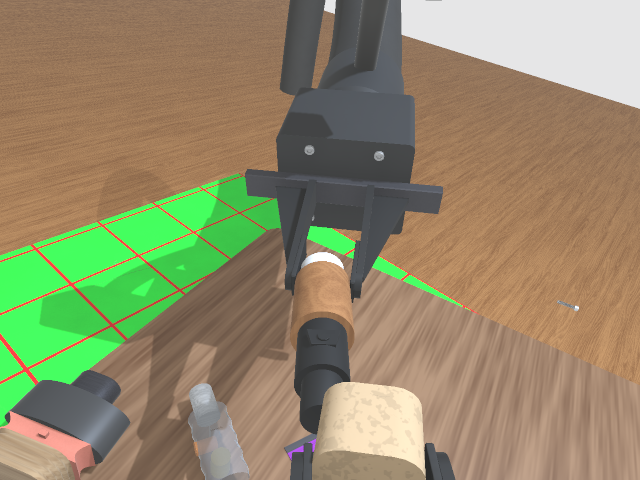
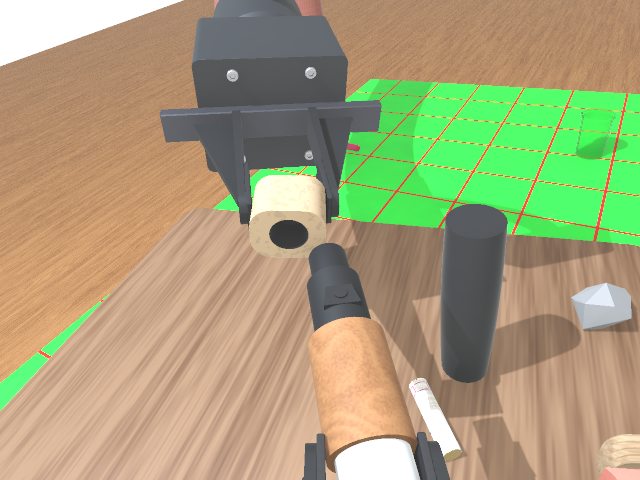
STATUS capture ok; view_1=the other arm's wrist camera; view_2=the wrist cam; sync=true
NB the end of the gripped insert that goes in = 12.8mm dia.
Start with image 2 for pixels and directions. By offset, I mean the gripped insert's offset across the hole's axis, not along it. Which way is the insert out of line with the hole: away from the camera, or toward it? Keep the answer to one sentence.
It is out of line away from the camera.

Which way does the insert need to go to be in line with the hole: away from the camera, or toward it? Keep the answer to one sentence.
It needs to go toward the camera.

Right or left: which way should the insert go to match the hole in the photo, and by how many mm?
Left, 12.9 mm

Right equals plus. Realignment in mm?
-12.9 mm

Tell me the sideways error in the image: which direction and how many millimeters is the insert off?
Right, 12.9 mm

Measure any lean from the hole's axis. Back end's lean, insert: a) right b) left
a

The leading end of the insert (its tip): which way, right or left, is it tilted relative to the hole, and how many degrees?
Left, 8°
